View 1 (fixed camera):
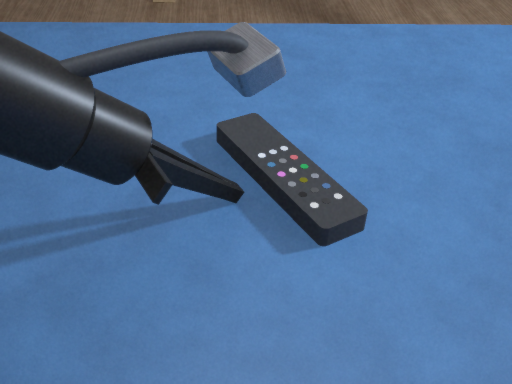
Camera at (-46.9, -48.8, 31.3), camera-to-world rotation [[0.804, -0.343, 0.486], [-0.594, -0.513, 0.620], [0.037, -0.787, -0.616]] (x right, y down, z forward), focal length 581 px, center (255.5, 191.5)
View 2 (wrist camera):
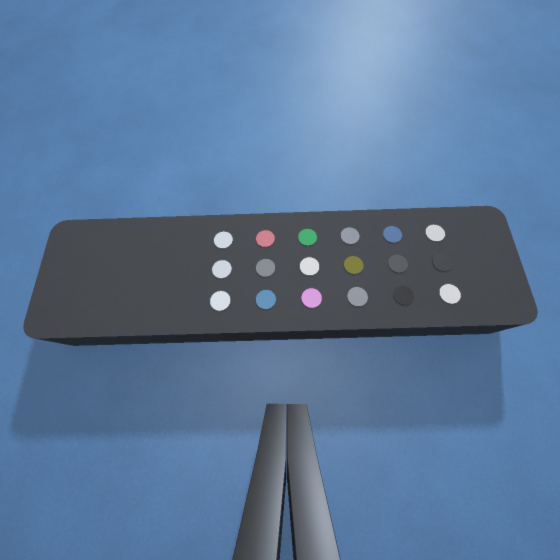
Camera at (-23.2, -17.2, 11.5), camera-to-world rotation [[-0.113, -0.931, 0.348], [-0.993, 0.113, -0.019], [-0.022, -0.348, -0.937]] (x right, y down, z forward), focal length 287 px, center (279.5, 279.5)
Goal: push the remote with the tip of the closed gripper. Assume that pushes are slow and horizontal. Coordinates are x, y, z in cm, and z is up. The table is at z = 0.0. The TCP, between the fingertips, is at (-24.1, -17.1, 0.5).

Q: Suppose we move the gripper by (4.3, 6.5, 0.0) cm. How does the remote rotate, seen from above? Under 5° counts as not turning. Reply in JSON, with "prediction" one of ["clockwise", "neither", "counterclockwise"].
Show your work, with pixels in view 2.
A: The push goes from (286, 415) to (111, 316).
In view 2, it goes mostly left.
The center of mass is at (277, 276).
The push's line passes below the center of mass.
Pushing left, below the center of mass, turns it clockwise.
Answer: {"prediction": "clockwise"}

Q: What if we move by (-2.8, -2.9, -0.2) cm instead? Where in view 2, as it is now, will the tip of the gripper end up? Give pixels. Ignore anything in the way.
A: (386, 499)
